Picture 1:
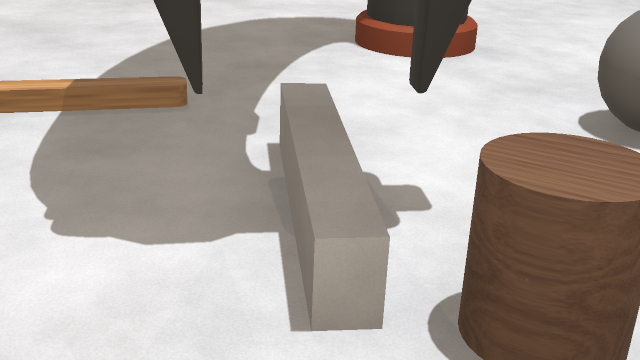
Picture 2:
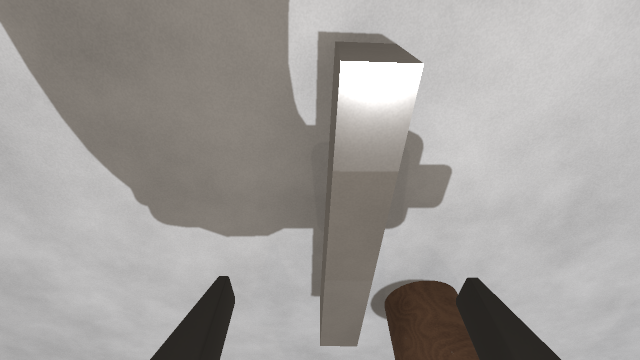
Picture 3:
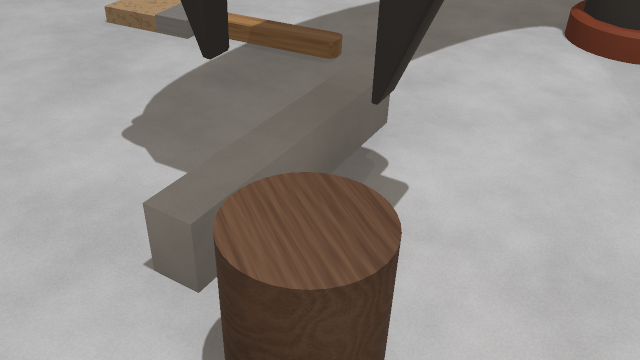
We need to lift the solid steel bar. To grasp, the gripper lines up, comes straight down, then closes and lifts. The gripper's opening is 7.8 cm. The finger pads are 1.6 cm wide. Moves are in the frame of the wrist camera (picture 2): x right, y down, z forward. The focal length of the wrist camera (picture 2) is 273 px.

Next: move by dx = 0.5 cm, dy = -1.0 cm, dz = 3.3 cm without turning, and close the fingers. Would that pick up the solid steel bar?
Yes

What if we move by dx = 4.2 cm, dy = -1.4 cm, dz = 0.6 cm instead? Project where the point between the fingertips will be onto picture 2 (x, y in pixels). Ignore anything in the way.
(461, 242)

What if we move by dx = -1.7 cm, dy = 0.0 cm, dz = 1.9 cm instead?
(301, 269)

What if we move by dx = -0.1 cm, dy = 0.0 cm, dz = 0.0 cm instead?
(343, 288)
